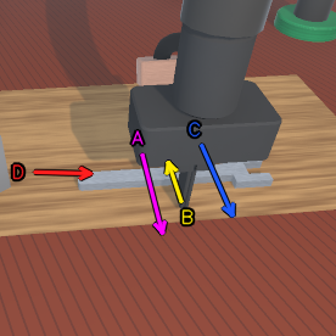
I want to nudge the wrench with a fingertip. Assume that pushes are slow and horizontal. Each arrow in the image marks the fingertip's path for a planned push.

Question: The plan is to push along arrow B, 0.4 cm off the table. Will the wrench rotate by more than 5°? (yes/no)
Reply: yes
